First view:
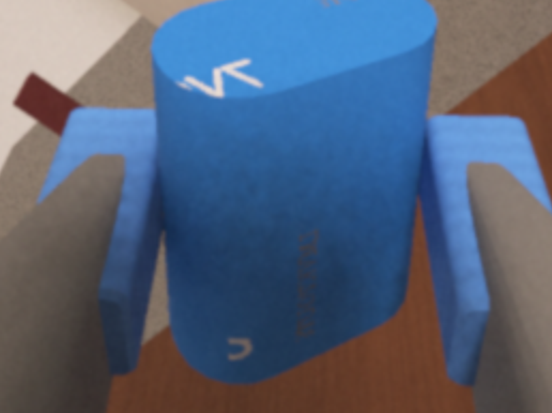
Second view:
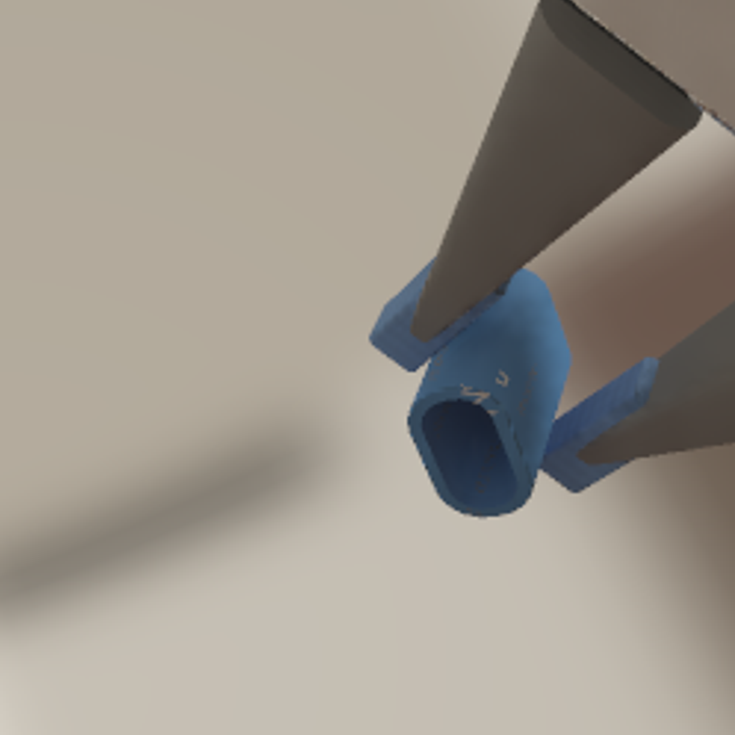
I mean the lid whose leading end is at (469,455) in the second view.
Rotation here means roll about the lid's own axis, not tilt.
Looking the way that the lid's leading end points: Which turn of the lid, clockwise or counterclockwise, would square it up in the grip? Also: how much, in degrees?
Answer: Clockwise, 29.7°

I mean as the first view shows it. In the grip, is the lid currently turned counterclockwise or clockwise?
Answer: Counterclockwise

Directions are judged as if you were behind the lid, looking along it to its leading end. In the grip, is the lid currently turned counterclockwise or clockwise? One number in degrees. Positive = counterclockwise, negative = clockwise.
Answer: 29.7
